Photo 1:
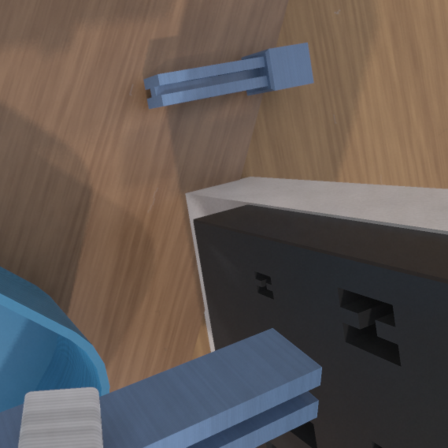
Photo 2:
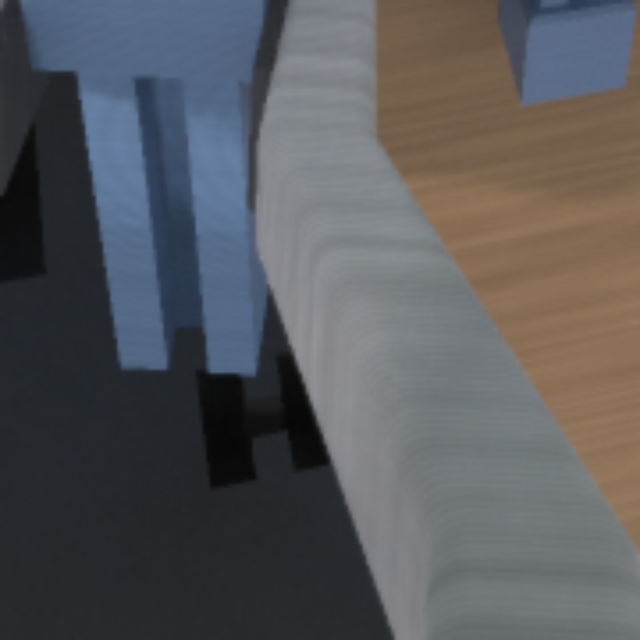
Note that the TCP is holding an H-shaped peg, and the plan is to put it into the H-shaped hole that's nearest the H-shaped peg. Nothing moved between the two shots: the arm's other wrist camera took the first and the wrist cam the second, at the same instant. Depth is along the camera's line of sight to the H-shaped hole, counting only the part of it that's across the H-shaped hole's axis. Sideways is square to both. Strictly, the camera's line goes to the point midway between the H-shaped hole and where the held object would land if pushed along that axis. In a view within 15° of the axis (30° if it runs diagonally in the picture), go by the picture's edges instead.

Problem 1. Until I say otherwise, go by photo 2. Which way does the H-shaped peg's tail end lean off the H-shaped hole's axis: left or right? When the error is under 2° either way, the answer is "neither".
neither

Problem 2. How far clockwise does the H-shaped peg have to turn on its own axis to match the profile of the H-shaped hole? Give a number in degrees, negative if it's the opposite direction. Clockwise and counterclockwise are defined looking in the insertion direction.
-15.7

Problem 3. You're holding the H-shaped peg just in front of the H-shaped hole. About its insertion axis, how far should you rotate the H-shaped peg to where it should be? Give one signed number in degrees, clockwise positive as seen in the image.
-15.7°

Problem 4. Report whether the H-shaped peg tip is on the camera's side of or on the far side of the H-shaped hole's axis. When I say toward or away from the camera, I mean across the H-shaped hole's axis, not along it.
Far side

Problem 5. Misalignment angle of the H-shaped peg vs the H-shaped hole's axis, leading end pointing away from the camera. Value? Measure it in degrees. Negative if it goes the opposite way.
1.4

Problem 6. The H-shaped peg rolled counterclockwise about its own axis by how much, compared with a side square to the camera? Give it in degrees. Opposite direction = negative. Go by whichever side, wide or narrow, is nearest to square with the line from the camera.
-13.7

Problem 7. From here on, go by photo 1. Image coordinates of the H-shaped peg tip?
(294, 370)

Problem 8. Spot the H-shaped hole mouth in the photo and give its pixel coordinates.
(367, 324)

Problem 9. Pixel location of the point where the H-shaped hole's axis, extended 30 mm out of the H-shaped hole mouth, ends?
(243, 373)

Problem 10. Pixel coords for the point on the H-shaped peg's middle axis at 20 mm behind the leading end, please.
(209, 408)

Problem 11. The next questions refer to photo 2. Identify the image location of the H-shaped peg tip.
(199, 308)

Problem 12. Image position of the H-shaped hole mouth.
(266, 415)

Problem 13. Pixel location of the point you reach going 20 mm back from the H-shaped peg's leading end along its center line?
(188, 191)

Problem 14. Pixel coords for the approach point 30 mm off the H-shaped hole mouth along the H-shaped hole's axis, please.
(260, 247)

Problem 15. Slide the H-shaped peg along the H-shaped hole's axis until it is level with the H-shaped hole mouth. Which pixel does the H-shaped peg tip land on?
(206, 398)

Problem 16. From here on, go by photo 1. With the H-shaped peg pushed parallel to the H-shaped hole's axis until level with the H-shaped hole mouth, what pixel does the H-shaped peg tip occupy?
(358, 344)

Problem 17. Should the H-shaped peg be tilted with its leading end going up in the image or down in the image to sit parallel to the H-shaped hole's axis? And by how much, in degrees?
1.2° down
